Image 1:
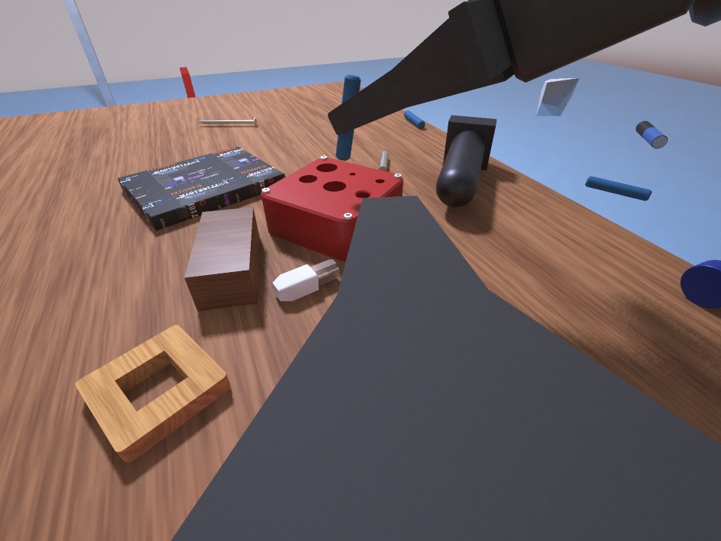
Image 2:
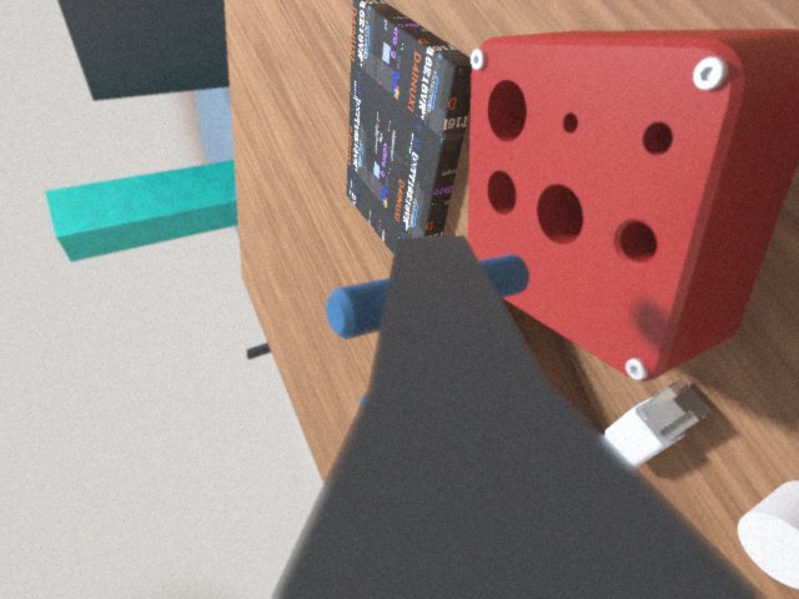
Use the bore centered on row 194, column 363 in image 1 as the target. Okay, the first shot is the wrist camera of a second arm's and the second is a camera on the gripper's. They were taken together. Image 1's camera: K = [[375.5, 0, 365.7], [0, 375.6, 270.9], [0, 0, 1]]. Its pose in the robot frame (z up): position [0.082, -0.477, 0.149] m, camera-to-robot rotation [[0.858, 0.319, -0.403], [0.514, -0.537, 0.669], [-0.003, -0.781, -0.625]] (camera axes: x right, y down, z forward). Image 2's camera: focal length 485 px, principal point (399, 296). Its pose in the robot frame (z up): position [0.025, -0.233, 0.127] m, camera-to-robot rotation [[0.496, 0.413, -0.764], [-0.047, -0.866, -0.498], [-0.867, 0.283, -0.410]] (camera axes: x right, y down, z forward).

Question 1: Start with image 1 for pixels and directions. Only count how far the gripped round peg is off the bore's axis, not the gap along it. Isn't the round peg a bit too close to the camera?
No

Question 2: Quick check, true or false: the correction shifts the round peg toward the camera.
True

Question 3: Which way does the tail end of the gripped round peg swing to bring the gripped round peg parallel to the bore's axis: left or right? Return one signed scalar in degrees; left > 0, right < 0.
10

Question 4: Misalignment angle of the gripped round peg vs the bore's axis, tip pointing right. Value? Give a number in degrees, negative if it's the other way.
-10

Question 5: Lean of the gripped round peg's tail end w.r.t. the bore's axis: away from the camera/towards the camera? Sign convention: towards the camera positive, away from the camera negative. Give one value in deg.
-4

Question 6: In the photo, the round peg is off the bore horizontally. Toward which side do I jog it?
The right side

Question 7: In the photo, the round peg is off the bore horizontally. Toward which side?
The left side
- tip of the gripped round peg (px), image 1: (342, 158)
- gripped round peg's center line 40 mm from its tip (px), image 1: (351, 90)
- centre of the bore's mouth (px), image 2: (635, 243)
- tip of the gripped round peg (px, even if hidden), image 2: (517, 273)
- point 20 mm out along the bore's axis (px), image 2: (571, 266)
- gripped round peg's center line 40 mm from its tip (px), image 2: (372, 306)
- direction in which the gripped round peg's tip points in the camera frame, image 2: [0.81, -0.18, 0.55]
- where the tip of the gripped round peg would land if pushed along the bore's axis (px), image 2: (590, 248)
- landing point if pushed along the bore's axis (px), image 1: (344, 193)
